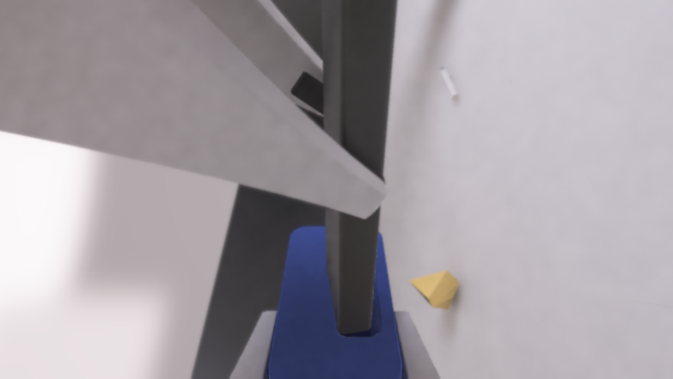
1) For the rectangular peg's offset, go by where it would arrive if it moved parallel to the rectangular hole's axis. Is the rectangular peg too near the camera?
Yes

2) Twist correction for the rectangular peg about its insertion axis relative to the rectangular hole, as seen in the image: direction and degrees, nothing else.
clockwise 9.3°

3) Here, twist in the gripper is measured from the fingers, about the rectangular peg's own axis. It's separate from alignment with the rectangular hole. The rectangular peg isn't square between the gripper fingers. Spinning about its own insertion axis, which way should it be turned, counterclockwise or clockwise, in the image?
clockwise

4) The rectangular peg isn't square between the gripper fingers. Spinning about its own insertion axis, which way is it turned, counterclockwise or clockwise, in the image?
counterclockwise

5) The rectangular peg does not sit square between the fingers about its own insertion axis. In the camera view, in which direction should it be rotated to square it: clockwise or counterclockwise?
Clockwise

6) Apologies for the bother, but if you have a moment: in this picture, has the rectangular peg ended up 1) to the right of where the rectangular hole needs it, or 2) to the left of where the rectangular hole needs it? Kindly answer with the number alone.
2

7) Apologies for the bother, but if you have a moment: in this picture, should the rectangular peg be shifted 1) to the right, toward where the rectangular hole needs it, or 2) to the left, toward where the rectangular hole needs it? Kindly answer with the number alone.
1

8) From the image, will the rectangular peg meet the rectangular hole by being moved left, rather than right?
No
